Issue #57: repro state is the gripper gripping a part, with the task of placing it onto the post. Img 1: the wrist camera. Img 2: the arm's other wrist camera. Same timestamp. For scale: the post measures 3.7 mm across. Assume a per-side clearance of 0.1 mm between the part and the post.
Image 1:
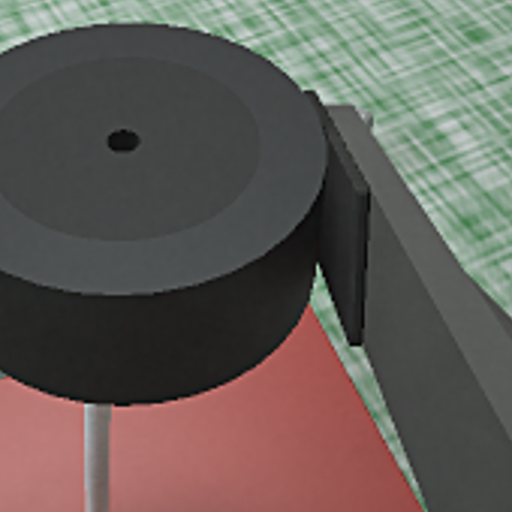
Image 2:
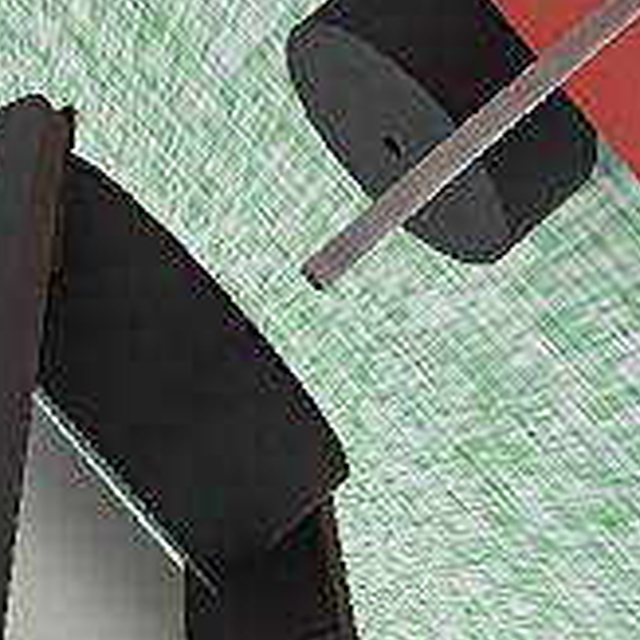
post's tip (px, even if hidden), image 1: (97, 332)
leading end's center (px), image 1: (127, 254)
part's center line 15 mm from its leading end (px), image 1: (124, 167)
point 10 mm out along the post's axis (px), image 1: (97, 284)
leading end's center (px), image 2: (203, 312)
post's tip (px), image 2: (311, 279)
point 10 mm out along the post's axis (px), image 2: (244, 338)
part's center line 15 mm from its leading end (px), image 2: (100, 404)
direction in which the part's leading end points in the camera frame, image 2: [0.75, -0.66, 0.09]
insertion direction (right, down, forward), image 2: [0.75, -0.64, 0.17]
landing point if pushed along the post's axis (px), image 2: (277, 248)
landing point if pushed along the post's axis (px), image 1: (126, 308)

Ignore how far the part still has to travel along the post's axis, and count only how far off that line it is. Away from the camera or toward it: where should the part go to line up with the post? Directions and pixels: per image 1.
Toward it

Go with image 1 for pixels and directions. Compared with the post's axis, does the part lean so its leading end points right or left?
right

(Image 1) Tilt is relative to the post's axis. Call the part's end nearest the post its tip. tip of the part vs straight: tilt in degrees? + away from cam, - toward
-4.0°

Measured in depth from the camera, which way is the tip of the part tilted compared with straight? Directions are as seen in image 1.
Toward the camera

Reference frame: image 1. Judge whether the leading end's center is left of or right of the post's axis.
right

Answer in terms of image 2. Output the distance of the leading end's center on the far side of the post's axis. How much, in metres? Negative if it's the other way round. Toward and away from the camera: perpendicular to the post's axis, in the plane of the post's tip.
0.002

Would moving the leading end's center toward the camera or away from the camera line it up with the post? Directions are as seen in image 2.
toward
